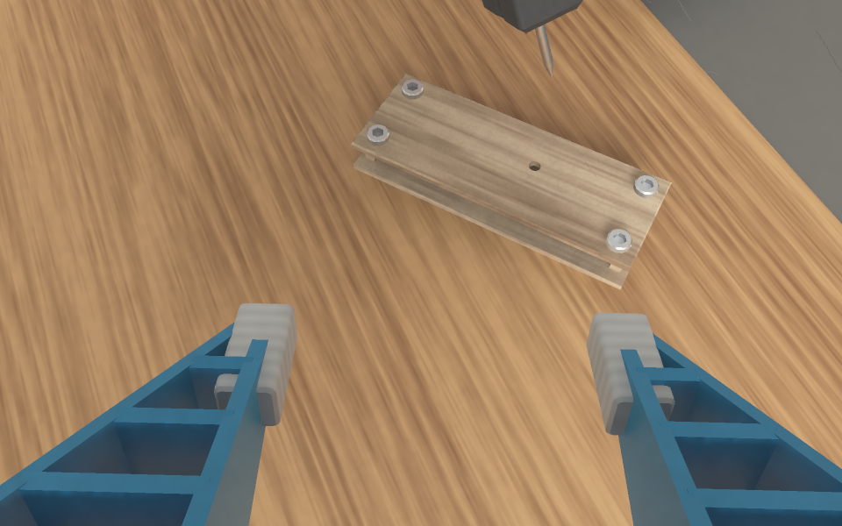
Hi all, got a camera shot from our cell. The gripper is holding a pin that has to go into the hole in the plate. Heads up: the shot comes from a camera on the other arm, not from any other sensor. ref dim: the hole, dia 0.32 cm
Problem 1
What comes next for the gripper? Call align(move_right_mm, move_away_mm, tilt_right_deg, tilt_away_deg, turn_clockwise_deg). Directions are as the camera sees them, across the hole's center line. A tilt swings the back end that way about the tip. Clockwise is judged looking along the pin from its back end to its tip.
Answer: align(0.3, 0.3, 22, -14, 0)
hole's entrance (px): x=534, y=166
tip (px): x=551, y=77
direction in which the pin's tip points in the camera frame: [0.32, 0.72, 0.62]
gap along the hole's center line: 34 mm
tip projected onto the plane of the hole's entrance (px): x=533, y=166
